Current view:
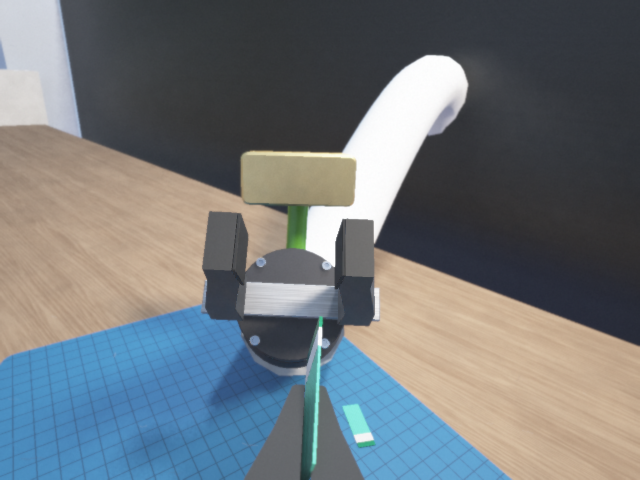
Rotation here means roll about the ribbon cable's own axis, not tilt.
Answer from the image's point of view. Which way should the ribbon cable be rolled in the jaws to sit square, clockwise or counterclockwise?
Counterclockwise
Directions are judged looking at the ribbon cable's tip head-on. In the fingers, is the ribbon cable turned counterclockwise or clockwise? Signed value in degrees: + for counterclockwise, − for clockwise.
11
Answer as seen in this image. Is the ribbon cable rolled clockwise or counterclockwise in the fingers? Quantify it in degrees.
11° clockwise
